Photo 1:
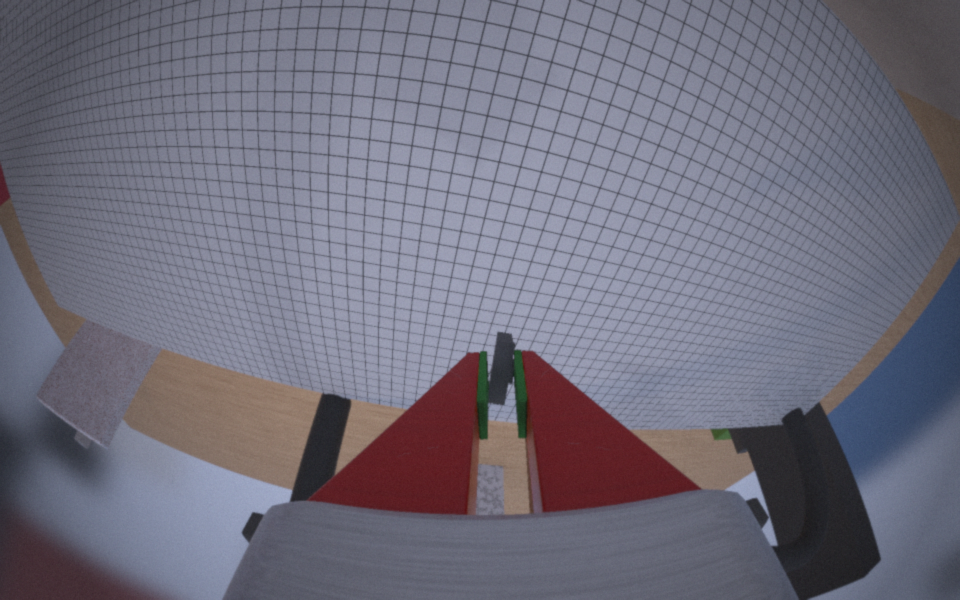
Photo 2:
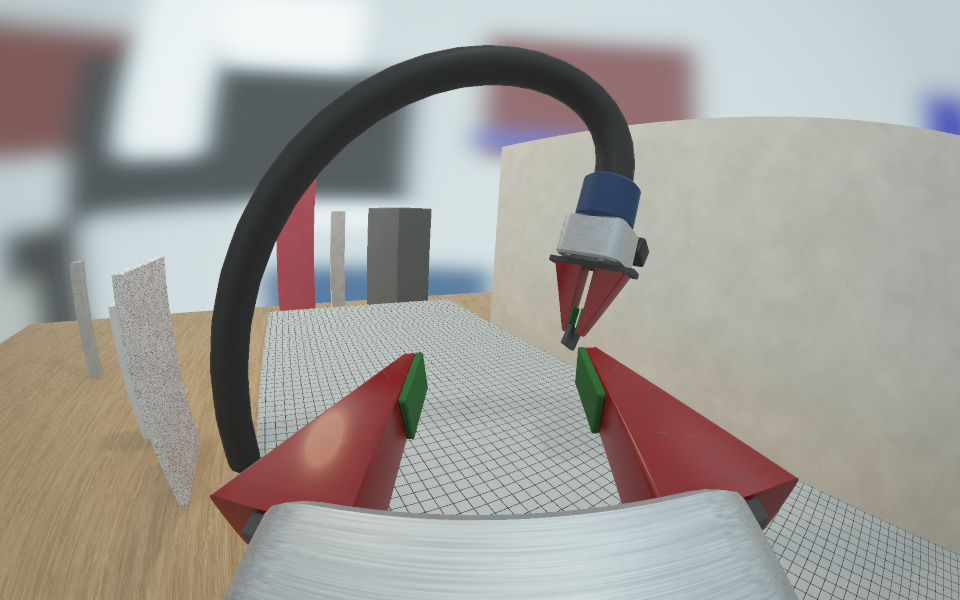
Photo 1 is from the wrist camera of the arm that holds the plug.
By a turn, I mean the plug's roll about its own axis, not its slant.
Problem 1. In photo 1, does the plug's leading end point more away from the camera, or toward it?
away
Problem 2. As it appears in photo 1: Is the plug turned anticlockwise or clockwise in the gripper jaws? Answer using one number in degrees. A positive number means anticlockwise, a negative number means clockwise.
-11.0
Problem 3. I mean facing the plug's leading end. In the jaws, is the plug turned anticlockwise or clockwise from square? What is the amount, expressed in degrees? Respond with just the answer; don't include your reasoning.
11.0° anticlockwise
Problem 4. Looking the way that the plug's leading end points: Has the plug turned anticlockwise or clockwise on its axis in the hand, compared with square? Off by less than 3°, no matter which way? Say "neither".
clockwise
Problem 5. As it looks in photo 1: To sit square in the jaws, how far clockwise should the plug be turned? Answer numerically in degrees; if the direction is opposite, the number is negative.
-11.0
